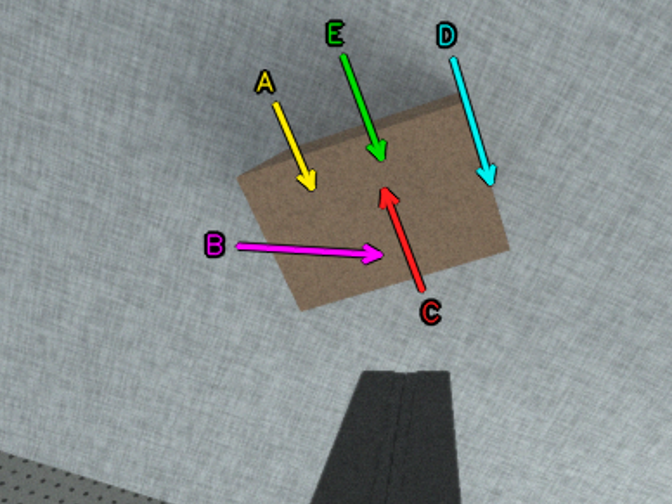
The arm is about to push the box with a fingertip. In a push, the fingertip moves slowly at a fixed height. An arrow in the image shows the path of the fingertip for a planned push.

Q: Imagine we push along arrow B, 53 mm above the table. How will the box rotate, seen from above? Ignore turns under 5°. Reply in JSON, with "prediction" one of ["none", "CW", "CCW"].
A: {"prediction": "CCW"}
